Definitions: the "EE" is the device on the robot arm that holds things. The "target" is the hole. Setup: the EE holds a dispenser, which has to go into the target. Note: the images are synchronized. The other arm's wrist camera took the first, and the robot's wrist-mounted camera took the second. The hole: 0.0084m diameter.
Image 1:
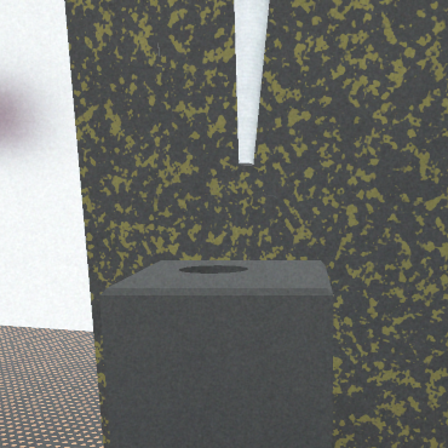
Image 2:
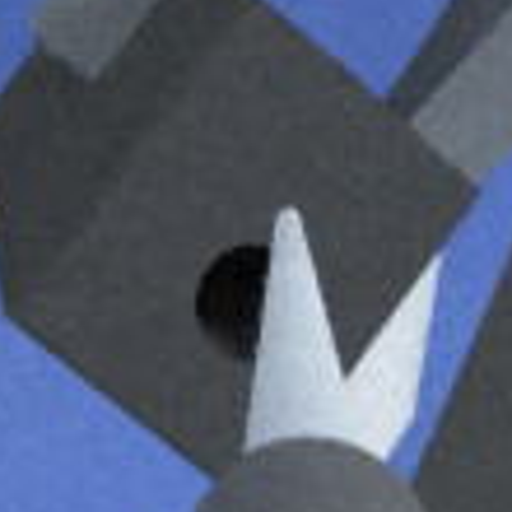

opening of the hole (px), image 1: [213, 269]
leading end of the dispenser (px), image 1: [246, 164]
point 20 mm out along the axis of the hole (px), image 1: [208, 92]
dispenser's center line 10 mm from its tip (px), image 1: [249, 67]
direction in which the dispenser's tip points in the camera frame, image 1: [-0.04, 1.00, 0.08]
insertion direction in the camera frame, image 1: [0.00, 0.97, 0.25]
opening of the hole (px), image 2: [251, 303]
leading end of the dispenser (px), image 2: [288, 219]
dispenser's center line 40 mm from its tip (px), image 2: [304, 476]
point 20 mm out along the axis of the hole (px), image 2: [297, 382]
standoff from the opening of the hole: 12 mm
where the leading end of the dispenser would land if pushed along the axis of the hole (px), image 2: [261, 182]
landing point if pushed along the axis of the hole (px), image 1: [248, 276]

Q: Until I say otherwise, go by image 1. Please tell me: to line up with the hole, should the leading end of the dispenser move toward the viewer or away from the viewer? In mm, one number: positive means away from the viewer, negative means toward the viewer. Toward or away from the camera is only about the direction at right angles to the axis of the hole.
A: 8

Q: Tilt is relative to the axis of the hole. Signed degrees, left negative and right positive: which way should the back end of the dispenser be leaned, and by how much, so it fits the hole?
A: -3°

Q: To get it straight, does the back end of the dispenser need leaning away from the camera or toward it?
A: Toward the camera

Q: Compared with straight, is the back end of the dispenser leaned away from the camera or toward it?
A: Away from the camera

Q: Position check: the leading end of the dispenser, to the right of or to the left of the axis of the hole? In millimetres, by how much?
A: right, 4 mm

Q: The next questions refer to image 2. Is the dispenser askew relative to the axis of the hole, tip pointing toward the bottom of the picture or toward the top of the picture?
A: up

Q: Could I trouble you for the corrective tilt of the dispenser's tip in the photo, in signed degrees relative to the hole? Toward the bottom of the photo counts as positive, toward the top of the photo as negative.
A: +6°
